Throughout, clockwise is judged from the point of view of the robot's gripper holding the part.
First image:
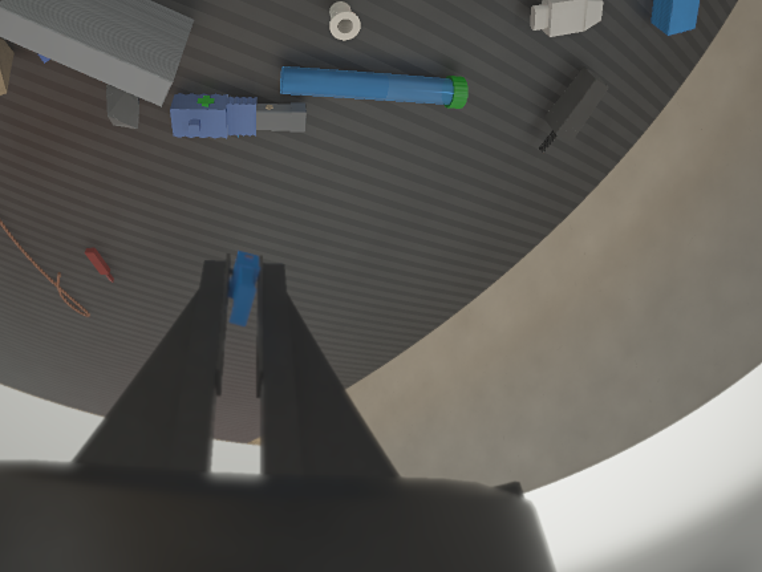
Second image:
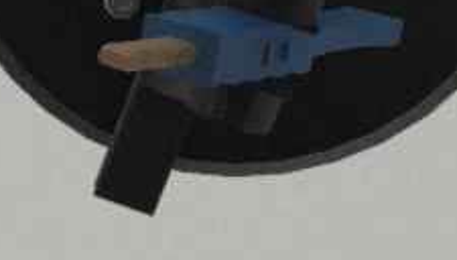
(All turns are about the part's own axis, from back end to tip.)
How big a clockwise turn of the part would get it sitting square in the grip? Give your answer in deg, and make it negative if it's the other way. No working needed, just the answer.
-12.6
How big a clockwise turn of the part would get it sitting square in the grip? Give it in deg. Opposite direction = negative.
-12.6
